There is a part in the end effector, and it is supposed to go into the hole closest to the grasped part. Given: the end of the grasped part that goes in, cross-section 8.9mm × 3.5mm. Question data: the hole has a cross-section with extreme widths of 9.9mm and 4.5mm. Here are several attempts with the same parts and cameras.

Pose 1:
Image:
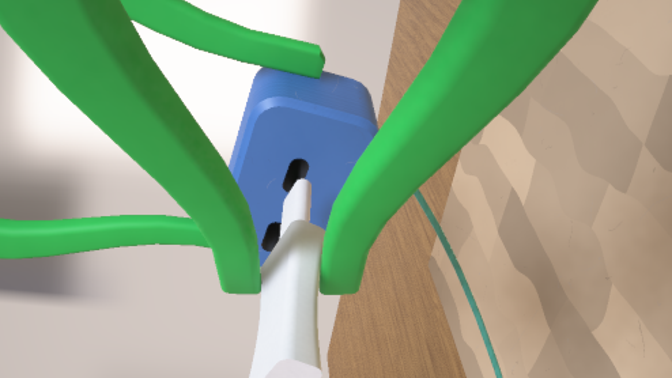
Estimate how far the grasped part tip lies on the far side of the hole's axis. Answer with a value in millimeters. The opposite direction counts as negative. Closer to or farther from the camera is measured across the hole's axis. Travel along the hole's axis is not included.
-1.3
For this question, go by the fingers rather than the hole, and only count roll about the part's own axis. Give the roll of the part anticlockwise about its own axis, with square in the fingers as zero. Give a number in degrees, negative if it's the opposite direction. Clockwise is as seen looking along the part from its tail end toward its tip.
-26
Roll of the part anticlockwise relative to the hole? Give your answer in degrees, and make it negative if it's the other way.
-10
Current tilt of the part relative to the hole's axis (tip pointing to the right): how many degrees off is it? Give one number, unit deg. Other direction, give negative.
3
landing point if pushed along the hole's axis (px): (297, 171)
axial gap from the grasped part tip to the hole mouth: 8.4 mm

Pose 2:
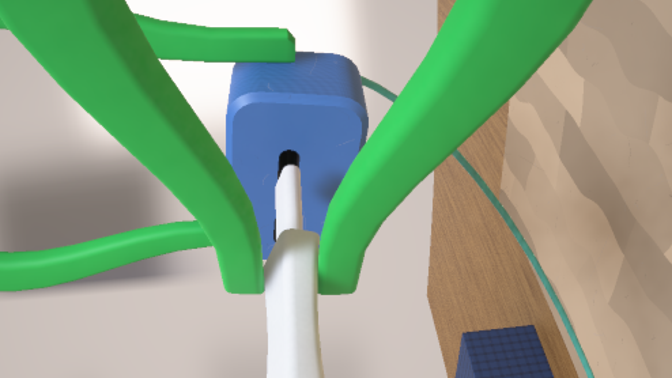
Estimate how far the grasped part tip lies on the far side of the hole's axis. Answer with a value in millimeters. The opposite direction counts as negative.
-2.7
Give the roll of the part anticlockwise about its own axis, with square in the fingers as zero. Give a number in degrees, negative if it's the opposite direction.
-16
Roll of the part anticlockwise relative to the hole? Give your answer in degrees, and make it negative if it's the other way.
-12
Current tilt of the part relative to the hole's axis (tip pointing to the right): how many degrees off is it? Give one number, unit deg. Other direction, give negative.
-1
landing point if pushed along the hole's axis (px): (287, 158)
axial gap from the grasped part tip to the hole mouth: 6.7 mm

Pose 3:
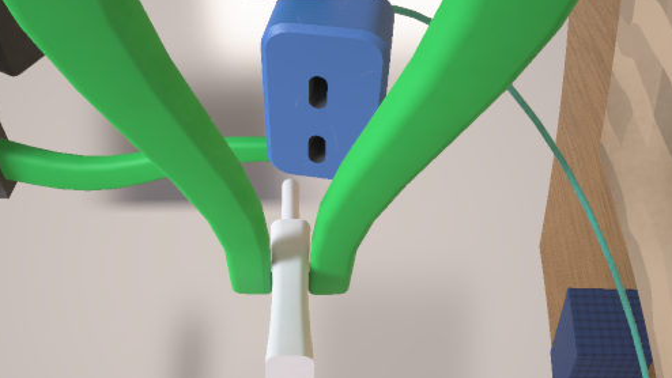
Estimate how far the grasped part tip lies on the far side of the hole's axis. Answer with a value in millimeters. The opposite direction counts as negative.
6.2
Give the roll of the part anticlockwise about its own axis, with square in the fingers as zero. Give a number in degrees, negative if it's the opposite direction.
0
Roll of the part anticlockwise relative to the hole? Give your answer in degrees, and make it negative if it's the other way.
0
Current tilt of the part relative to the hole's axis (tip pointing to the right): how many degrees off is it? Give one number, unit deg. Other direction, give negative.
-8
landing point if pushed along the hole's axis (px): (311, 111)
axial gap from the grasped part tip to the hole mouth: 28.1 mm
